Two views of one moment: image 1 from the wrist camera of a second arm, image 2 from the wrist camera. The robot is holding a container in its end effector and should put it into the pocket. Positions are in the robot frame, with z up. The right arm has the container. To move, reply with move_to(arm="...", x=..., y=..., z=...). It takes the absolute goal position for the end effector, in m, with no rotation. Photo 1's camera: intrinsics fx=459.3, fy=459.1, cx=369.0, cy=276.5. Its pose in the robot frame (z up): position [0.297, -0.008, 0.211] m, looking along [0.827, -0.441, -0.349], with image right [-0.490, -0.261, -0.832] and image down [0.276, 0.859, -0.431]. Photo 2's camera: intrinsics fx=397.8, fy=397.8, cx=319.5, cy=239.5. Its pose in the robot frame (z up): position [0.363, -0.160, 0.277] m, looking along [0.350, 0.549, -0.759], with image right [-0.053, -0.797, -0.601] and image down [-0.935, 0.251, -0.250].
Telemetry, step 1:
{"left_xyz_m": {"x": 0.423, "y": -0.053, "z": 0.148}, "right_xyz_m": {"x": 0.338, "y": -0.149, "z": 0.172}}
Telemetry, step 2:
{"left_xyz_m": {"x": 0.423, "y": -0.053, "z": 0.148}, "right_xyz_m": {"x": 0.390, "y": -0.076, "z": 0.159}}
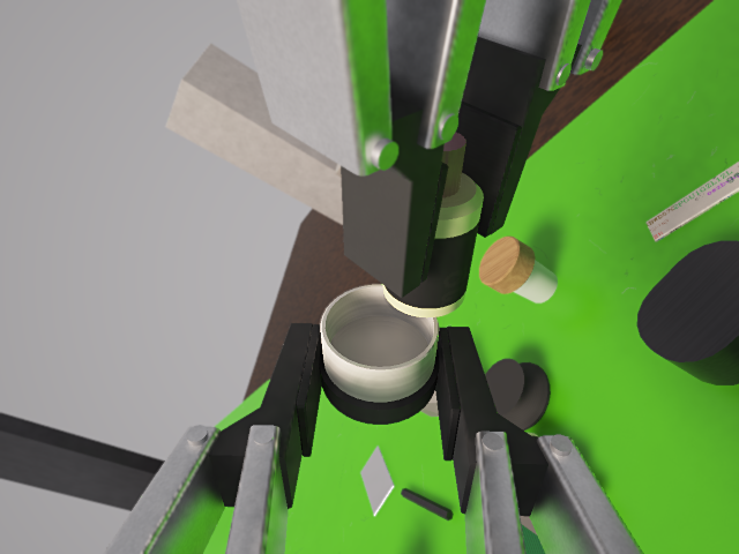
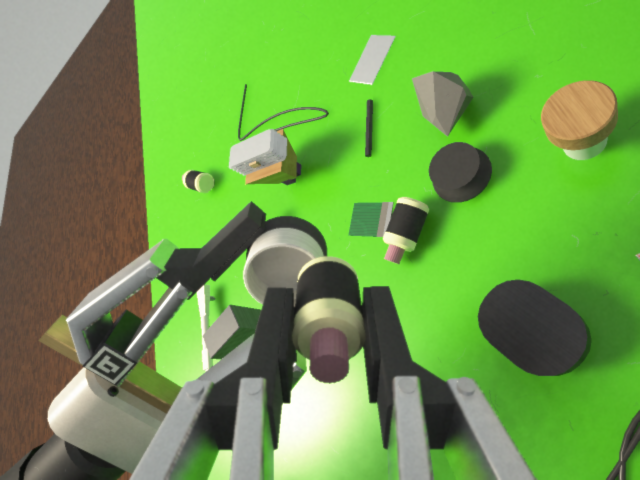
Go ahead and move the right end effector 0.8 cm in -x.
move_to(arm="right", x=0.382, y=-0.076, z=0.159)
